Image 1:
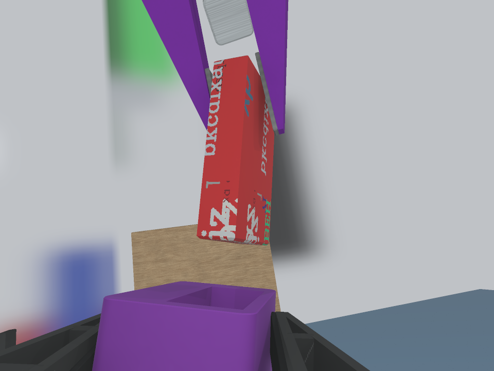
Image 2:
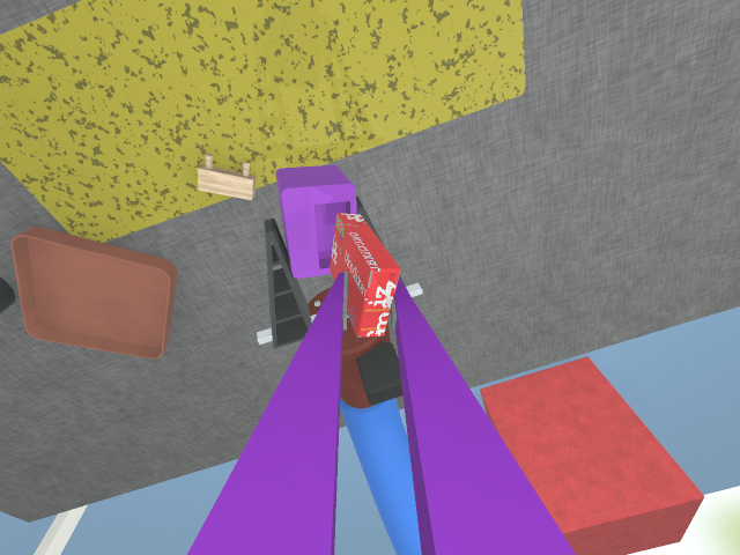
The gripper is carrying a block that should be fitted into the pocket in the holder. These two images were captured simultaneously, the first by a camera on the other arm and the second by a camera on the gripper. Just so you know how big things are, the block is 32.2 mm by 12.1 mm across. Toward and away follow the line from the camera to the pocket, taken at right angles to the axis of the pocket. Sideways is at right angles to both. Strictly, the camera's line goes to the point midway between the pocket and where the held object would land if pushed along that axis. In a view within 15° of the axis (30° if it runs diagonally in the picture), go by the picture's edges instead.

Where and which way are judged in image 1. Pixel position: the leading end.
[237, 242]
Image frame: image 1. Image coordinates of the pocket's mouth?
[224, 295]
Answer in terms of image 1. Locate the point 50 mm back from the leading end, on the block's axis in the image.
[246, 102]
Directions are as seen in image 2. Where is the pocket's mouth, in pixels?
[334, 236]
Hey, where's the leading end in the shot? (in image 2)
[344, 242]
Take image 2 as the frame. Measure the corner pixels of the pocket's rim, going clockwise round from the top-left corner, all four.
[313, 204], [350, 201], [352, 264], [319, 269]
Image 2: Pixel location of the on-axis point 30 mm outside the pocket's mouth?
[346, 261]
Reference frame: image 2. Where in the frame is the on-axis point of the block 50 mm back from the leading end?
[372, 294]
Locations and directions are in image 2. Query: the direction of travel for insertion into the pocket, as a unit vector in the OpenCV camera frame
[-0.31, -0.51, 0.80]
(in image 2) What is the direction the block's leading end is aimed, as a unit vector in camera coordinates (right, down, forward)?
[-0.31, -0.51, 0.80]
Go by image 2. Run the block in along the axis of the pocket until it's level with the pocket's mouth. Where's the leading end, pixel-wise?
[337, 230]
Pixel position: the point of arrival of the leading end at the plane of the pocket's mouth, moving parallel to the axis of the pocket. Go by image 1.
[233, 294]
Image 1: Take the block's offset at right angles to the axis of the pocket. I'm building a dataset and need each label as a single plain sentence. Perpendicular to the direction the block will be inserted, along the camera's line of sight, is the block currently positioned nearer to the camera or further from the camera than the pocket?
It is positioned further from the camera.
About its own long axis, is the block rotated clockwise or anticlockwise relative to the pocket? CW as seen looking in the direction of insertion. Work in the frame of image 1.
Clockwise
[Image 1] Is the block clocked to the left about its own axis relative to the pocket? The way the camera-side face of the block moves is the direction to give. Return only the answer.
Yes
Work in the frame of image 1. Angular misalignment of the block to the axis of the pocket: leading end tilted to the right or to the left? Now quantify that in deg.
0 degrees
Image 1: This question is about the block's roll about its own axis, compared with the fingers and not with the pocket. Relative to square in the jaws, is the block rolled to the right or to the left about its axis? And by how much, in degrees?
Left, 9 degrees
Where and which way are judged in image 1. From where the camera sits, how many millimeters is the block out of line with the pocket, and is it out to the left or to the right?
3 mm, to the right
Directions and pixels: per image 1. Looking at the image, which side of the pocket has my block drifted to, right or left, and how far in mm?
Right, 3 mm
